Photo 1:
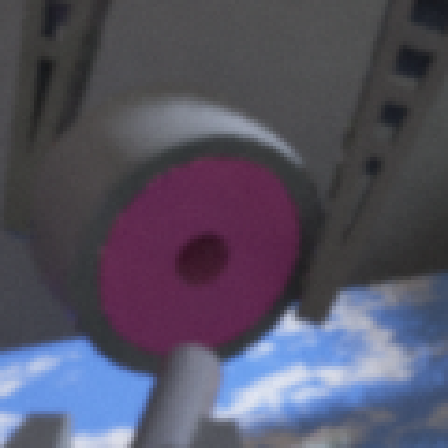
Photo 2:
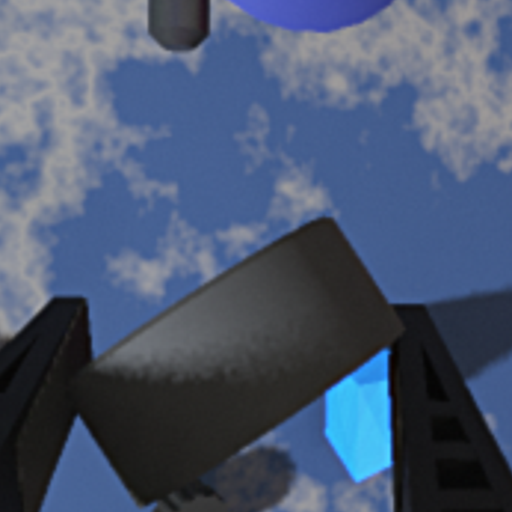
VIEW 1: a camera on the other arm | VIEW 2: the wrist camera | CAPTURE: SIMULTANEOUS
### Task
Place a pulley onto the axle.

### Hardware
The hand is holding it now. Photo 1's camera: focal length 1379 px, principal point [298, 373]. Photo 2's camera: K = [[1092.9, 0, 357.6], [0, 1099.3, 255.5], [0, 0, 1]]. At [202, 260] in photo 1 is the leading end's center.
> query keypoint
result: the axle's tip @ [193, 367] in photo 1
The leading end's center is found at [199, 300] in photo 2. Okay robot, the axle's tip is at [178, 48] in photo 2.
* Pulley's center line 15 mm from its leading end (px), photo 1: [160, 215]
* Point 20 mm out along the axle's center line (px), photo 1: [214, 303]
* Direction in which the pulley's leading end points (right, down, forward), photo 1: [0.48, 0.52, -0.71]
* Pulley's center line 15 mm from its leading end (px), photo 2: [261, 396]
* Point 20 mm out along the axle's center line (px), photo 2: [174, 199]
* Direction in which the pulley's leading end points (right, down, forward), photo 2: [-0.55, -0.84, 0.02]
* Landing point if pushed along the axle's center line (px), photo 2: [205, 48]
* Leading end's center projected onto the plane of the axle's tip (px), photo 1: [165, 359]
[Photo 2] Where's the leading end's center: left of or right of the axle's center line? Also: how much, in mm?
Right, 3.6 mm
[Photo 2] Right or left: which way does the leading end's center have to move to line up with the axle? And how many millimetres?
Left, 3.6 mm
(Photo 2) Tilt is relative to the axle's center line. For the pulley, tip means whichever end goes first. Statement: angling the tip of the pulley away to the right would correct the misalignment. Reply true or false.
true
